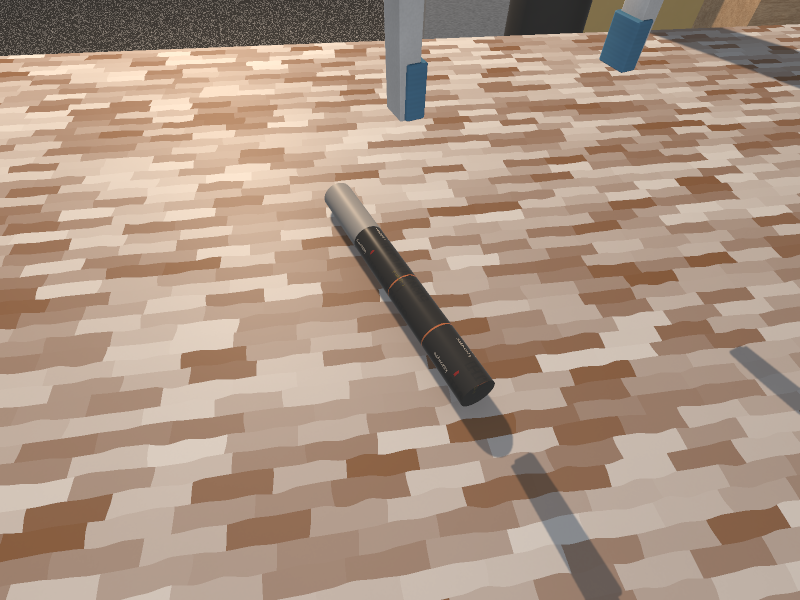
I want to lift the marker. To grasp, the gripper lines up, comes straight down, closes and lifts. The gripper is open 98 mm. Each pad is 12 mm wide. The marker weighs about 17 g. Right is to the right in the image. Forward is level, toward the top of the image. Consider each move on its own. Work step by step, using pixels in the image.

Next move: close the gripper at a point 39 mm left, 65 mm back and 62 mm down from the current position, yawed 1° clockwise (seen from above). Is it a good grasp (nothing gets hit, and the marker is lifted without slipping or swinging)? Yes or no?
Open fingertips: (314, 334) and (517, 264)
Their height above the table: 19 mm
Way in: clear.
Between the pads: nothing. They close 3 mm short of it.
Answer: No

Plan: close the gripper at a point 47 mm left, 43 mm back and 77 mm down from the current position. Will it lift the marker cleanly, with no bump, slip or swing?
Open fingertips: (306, 317) and (488, 254)
Their height above the table: 4 mm
Way in: clear.
The fingers overlap it by 12 mm from their tips.
Width at the pads: 16 mm
Once gripped, the pads press on it head-on.
Weight: about 17 g
Center of mass: (395, 276), 2 mm horizontally from the middle of where it's gripped
The pads can hold that.
Answer: Yes.

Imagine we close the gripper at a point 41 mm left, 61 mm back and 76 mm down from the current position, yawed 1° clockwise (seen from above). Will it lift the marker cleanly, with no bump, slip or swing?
Open fingertips: (312, 347) and (505, 279)
Their height above the table: 5 mm
Way in: clear.
The fingers overlap it by 11 mm from their tips.
Width at the pads: 16 mm
Once gripped, the pads press on it head-on.
Weight: about 17 g
Center of mass: (395, 276), 21 mm horizontally from the middle of where it's gripped
The pads can hold that.
Answer: Yes.

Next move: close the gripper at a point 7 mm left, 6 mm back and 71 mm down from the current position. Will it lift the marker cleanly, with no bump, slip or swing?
Open fingertips: (394, 250) and (552, 200)
Their height above the table: 10 mm
Way in: a finger hits the marker at (375, 237).
Answer: No
